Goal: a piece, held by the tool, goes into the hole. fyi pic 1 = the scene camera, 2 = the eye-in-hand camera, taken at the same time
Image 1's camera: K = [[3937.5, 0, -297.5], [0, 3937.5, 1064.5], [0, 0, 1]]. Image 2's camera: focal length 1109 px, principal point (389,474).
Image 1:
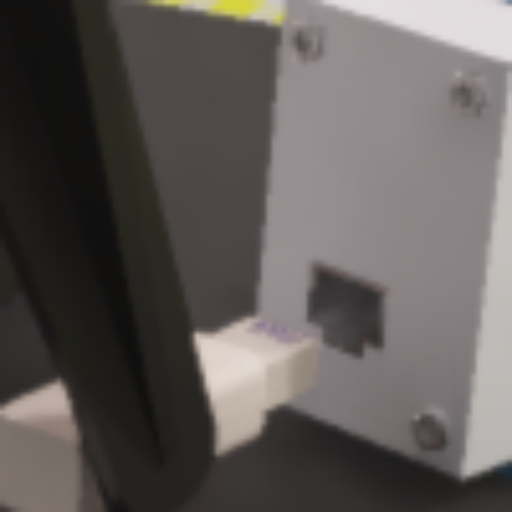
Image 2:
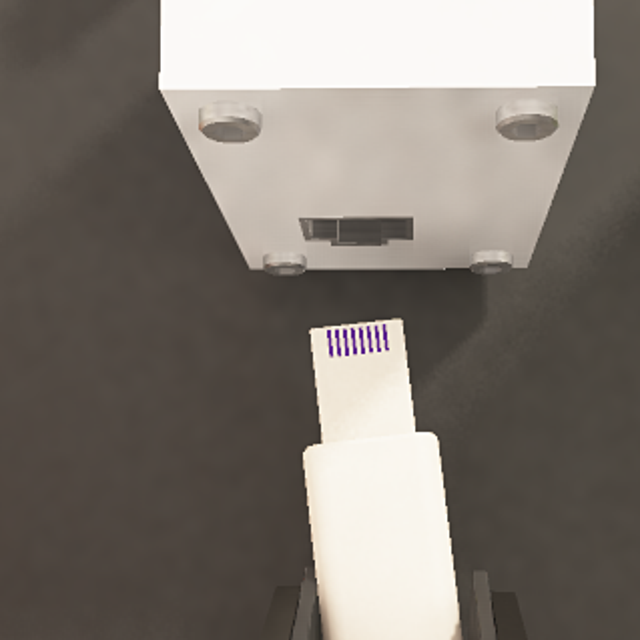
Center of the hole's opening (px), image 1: (346,304)
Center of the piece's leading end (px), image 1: (283,351)
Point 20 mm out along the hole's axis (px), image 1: (246,340)
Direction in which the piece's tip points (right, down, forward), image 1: [0.69, -0.39, 0.62]
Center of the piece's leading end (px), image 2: (356,329)
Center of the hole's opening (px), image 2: (357,228)
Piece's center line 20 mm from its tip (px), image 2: (374,482)
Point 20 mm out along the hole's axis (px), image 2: (357,385)
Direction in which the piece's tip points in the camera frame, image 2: [-0.12, -0.99, 0.10]
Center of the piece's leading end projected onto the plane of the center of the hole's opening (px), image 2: (357,238)
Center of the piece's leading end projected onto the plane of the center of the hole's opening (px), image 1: (342,330)
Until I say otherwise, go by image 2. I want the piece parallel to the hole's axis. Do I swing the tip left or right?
Right
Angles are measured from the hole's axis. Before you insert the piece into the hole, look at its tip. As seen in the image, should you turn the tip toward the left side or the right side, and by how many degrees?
The right side, 7 degrees
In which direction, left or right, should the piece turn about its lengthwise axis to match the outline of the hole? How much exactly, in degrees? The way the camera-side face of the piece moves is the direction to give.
1 degree left
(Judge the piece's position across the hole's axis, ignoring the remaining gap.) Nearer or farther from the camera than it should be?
farther
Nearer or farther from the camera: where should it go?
nearer
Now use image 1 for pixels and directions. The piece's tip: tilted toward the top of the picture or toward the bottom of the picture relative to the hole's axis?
Up
